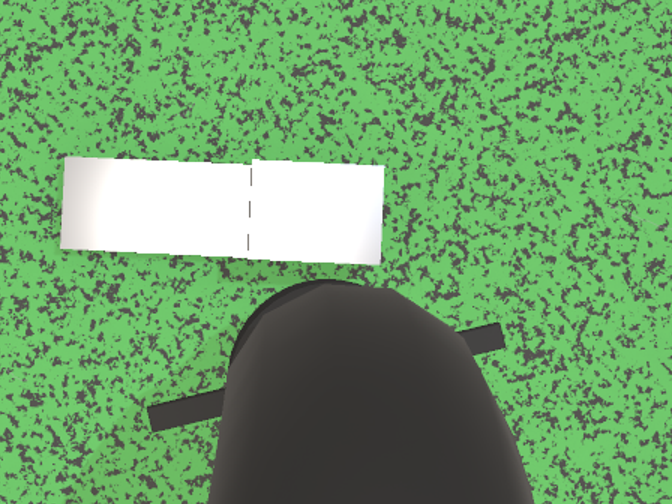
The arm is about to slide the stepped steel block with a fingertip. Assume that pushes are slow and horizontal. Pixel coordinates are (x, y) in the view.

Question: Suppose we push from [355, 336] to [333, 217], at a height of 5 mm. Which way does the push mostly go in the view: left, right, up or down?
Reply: up

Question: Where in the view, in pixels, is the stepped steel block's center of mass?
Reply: [266, 211]

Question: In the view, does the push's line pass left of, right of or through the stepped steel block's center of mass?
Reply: Right of it

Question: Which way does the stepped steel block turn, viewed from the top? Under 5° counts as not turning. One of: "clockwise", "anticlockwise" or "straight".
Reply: anticlockwise
